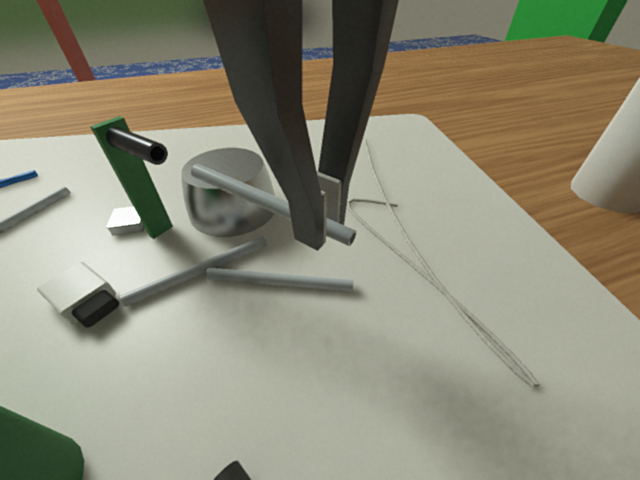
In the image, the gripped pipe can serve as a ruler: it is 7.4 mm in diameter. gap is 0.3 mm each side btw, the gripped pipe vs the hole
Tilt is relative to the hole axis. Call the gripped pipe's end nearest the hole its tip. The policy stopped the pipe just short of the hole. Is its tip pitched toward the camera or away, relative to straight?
Its tip is pitched toward the camera.

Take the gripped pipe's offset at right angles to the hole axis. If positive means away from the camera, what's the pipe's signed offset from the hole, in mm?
+7.7 mm

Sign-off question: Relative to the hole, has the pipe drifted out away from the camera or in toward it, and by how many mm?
Out away from the camera, 7.7 mm
